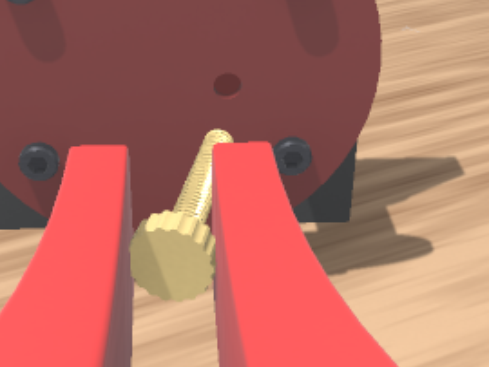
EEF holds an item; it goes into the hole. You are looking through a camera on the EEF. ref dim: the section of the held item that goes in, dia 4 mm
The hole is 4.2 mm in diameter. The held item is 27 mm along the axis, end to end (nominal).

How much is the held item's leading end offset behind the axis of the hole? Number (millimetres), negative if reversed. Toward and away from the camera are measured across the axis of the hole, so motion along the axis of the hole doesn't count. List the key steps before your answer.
Tip at (219, 142), hole at (227, 86)
Gap along the axis ≈ 18.7 mm
Pushed straight in, it lands at (211, 80)
Its miss has a component of 7.9 px toward the viewer
Scale that way ≈ 6.07 px/mm
Offset = 7.9 / 6.07 = 1.3 mm
=> -1.3
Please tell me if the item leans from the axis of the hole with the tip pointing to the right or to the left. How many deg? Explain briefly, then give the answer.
Tip at (219, 142)
20 mm back along its center line: (184, 227)
If it were straight, that would be at (229, 230)
The difference has a component of 44.2 px to the left
At about 8.98 px/mm, that's 44.2 / 8.98 = 4.9 mm
Its tail end leans asin(4.9 / 20) = 14° that way, so its tip points to the right
=> Right, 14 degrees
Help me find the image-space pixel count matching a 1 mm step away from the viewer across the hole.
6.0
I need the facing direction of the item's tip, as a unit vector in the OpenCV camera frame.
[0.23, -0.50, 0.84]
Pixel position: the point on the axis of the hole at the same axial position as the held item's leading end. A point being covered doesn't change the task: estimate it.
(236, 148)
